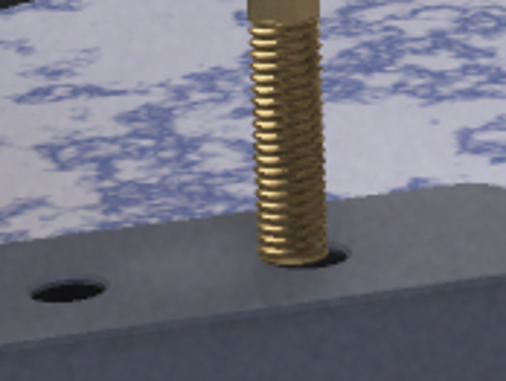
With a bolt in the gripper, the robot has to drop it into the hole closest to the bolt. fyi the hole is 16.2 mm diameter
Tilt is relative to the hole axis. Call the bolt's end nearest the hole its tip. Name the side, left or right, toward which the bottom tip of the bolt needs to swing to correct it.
right
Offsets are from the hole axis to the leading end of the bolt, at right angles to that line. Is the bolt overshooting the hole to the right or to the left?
left
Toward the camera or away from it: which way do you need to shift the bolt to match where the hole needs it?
Away
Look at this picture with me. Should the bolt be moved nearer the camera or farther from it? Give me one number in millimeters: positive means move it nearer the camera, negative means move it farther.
-4 mm
